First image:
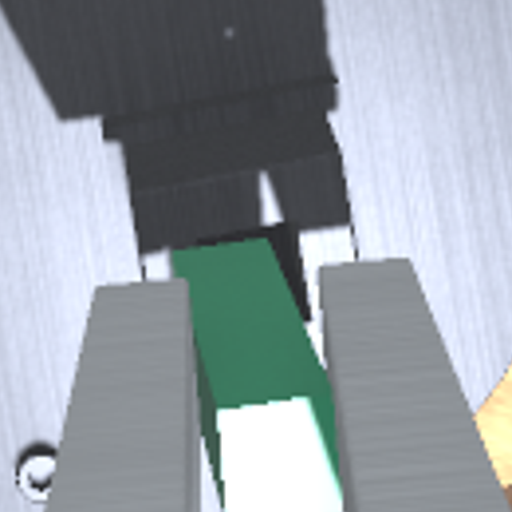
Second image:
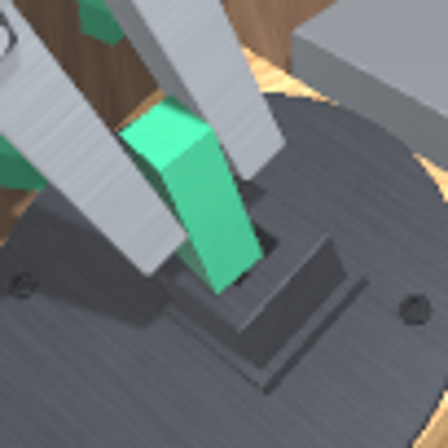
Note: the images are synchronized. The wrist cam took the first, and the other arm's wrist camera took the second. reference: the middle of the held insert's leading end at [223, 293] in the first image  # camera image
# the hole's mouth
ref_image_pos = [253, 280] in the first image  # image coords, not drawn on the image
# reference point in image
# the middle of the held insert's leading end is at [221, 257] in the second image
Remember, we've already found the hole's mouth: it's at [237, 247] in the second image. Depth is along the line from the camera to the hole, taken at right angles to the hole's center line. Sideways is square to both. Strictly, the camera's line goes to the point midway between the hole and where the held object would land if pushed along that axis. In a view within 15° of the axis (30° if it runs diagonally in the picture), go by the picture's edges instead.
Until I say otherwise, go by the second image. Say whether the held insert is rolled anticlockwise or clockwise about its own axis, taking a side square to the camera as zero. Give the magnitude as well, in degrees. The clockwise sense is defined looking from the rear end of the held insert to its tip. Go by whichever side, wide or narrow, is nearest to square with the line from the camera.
anticlockwise, 19°
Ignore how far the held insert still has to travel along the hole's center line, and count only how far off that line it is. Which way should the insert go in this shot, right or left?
It should go right.
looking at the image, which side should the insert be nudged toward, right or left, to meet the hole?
right
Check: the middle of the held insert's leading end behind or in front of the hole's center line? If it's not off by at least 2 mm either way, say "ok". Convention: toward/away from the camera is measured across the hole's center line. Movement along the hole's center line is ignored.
ok
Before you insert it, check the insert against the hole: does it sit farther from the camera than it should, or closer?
Closer
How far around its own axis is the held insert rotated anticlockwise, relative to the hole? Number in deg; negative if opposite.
-5
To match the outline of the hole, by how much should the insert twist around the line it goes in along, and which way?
Anticlockwise, 5°.
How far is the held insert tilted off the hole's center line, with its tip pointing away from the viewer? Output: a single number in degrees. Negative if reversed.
-1
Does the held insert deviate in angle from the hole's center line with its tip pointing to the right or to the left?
left
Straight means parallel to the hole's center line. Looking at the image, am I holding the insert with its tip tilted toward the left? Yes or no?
Yes
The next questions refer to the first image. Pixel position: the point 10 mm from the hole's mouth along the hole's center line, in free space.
[264, 327]
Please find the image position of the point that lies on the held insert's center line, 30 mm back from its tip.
[278, 453]
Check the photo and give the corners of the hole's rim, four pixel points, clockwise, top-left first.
[195, 241], [294, 220], [311, 320], [212, 341]
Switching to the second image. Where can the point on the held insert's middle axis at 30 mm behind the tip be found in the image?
[168, 137]
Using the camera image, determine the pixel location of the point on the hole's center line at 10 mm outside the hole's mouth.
[218, 214]
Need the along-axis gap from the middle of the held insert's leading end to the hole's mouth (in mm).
1 mm
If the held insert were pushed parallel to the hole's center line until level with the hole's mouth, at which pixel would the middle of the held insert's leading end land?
[224, 262]
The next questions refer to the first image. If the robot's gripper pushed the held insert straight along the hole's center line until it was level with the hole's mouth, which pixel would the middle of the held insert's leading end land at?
[221, 287]
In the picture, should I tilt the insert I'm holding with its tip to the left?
No
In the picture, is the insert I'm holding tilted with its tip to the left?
Yes
